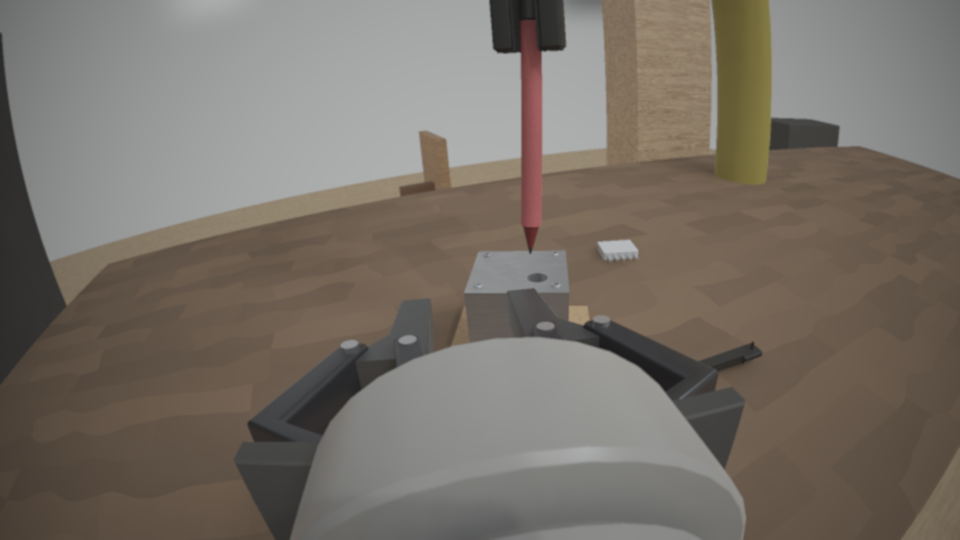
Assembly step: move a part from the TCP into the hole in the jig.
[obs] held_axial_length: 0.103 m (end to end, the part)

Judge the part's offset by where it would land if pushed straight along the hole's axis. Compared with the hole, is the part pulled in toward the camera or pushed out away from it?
Pulled in
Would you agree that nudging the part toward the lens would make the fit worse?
Yes
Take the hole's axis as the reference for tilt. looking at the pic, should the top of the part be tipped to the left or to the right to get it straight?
left
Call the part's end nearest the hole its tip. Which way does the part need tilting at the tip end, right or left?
Right
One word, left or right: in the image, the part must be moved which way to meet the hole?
right
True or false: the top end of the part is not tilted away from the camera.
False
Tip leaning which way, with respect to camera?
Toward the camera.
